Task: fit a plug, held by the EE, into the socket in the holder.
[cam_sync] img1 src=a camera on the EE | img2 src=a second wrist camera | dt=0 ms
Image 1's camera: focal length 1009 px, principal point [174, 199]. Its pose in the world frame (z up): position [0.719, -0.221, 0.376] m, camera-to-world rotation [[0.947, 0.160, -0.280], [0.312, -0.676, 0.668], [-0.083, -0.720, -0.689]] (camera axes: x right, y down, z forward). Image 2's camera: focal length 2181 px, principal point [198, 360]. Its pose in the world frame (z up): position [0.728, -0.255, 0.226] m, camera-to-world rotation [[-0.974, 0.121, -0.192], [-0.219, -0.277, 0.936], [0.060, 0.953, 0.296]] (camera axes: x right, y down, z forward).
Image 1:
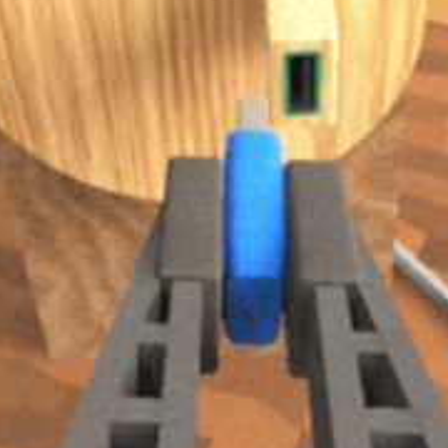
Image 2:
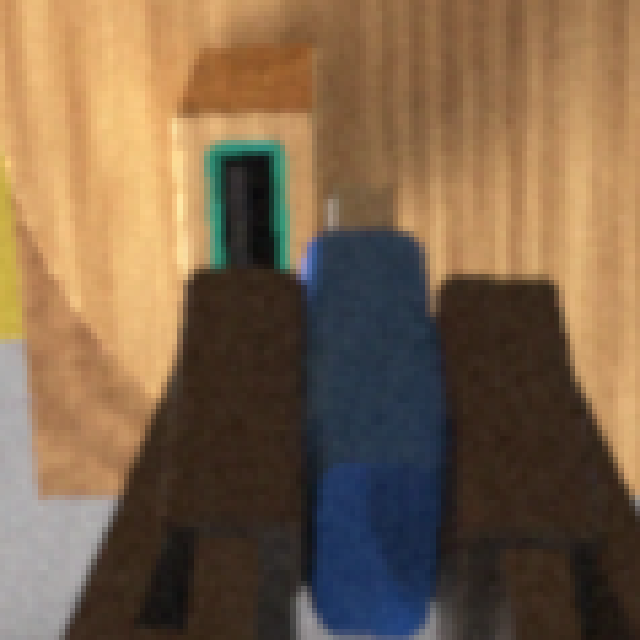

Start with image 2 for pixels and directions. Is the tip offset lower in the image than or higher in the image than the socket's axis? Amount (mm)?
Higher, 0.4 mm
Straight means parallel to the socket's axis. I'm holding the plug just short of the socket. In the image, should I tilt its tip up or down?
Down
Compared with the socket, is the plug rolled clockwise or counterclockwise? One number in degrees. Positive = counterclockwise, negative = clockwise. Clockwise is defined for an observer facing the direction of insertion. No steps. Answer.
-5
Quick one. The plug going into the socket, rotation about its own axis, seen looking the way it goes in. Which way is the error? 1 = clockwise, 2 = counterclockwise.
1
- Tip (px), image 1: [251, 127]
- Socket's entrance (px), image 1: [301, 84]
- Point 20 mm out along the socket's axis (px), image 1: [308, 161]
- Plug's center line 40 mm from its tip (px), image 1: [253, 287]
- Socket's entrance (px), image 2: [249, 224]
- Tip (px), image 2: [358, 255]
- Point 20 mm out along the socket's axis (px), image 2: [240, 289]
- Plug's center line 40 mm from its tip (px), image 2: [373, 512]
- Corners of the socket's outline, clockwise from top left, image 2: [216, 152], [274, 150], [281, 294], [224, 297]
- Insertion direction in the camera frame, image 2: [0.05, -0.30, 0.95]
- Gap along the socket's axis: 11.4 mm
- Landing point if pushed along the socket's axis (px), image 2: [356, 220]
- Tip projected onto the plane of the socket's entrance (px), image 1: [250, 85]
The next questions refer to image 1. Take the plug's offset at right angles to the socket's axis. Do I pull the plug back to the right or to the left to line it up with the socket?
right
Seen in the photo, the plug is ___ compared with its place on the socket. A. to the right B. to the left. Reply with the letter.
B
